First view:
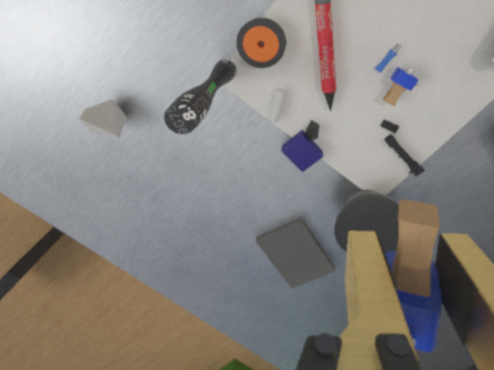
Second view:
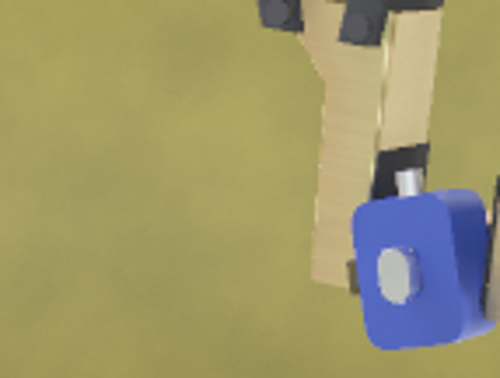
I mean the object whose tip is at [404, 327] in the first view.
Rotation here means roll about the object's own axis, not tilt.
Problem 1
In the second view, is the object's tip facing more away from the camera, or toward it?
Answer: toward
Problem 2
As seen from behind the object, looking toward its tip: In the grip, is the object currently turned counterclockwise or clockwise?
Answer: clockwise
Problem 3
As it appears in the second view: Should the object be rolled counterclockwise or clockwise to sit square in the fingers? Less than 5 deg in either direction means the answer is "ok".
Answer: clockwise
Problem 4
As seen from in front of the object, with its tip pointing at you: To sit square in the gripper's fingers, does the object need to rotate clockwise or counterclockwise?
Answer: clockwise
